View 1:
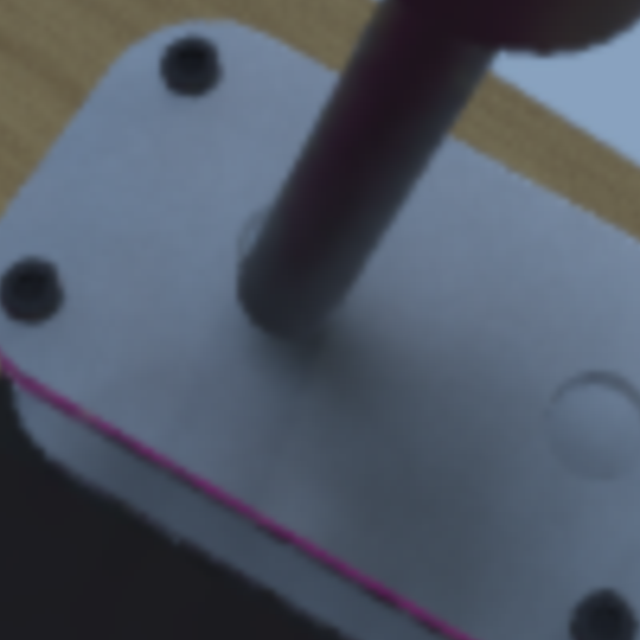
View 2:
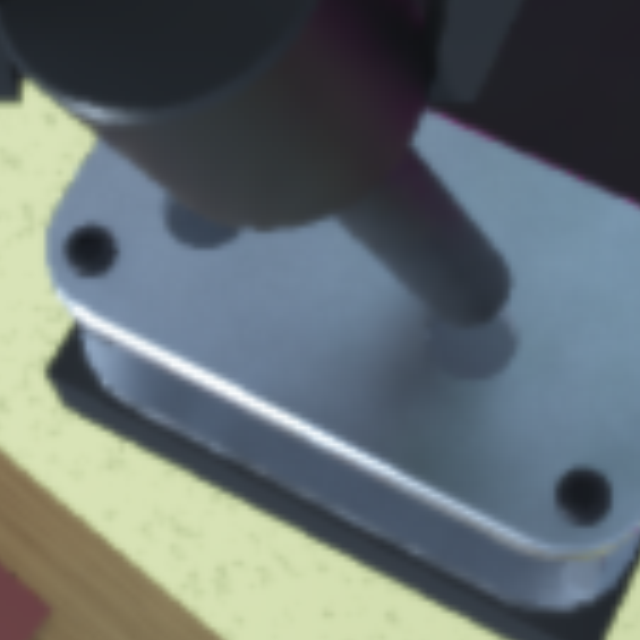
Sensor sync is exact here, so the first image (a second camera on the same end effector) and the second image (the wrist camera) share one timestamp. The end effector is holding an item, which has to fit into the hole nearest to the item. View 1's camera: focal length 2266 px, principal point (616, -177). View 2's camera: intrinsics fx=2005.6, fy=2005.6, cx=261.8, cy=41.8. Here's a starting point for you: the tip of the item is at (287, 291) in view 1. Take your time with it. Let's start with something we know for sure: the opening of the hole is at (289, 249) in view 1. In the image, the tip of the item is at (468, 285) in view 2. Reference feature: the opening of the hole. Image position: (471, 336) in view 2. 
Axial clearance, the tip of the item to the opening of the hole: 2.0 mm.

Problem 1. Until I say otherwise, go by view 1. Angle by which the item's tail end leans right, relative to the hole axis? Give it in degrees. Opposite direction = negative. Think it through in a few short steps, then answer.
Tip at (287, 291)
30 mm back along its center line: (394, 103)
If it were straight, that would be at (274, 133)
The difference has a component of 122.6 px right
At about 16.33 px/mm, that's 122.6 / 16.33 = 7.5 mm
Its tail end leans asin(7.5 / 30) = 14° that way, so its tip points left
So: 14
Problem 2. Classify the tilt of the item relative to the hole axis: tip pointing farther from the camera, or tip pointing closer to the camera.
Closer
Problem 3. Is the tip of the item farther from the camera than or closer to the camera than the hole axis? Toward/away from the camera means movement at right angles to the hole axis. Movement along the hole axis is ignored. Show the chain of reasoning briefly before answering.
View 1: tip at (287, 291), hole at (289, 249)
View 2: tip at (468, 285), hole at (471, 336)
Let g be the gap along the axis, d the offset away from view 1's camera, and s the offset to the right in view 1
s ≈ -0.4 mm
In view 1 it looks -3.0 mm out along the axis: 0.33 g + 0.94 d = -3.0
In view 2 it looks 4.3 mm out along the axis: 0.31 g - 0.92 d - 0.24 s = 4.3
Solving: g = 2.0 mm, d = -3.9 mm
So: Closer
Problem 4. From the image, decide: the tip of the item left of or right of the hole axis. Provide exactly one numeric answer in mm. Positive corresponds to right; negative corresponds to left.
-0.4
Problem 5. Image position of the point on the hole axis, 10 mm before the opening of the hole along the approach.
(286, 201)
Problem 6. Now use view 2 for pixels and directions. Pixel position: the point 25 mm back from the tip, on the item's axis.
(396, 207)
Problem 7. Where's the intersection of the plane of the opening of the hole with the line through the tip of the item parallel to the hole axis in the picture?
(468, 292)
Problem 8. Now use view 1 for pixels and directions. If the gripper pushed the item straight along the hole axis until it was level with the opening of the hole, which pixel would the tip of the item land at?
(287, 300)
